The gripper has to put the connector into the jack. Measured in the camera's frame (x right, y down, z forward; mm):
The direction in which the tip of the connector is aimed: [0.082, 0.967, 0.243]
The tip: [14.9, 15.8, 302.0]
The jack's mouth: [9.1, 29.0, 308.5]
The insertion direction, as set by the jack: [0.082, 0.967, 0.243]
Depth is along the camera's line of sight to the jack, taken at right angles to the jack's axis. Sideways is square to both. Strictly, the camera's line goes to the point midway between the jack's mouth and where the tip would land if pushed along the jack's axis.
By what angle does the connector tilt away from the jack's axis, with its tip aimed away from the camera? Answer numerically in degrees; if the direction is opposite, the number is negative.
0
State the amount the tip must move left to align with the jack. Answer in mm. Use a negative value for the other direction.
6.9
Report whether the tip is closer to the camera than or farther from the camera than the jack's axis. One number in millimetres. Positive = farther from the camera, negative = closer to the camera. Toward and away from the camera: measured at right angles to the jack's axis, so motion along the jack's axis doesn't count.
-3.0
